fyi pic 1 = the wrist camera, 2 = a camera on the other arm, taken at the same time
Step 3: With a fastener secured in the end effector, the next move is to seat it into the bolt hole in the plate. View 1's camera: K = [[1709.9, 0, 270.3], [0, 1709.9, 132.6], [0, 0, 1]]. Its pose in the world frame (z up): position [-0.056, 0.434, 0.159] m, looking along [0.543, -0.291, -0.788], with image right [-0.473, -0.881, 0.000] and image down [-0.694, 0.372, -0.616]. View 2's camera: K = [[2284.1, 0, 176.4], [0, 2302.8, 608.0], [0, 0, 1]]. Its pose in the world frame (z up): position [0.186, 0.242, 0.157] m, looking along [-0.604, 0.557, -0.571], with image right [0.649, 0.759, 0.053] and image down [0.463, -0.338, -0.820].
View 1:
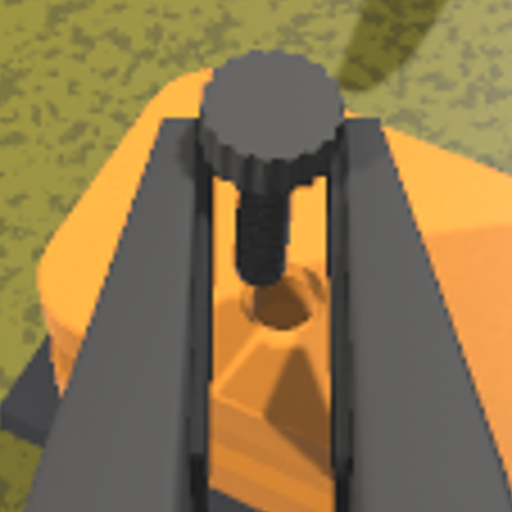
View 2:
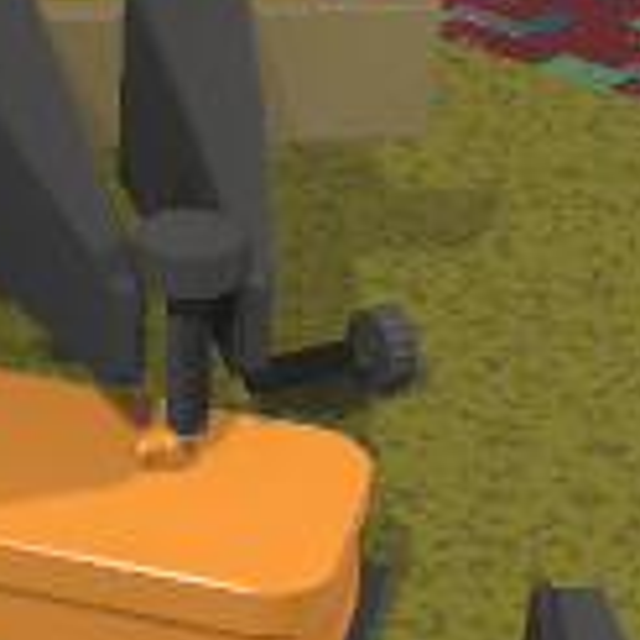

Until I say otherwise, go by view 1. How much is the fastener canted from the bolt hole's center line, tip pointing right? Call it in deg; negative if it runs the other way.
-2.8

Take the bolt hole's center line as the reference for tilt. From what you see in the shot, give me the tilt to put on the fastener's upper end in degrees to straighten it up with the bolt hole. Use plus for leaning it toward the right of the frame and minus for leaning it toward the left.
-2.8°

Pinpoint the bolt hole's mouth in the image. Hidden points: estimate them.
(283, 297)

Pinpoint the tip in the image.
(259, 266)

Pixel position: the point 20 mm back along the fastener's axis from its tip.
(270, 131)

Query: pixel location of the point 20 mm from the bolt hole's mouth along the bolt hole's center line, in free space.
(284, 169)

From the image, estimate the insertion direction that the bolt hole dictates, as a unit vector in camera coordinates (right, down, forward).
[0.00, 0.62, 0.79]

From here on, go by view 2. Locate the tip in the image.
(187, 425)

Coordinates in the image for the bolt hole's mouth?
(165, 453)

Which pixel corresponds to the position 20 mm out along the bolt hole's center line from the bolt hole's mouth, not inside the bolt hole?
(174, 294)

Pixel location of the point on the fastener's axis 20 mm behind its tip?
(189, 265)

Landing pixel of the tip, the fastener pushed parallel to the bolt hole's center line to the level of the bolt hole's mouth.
(185, 456)

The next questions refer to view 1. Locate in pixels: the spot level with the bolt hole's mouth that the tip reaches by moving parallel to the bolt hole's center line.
(259, 289)
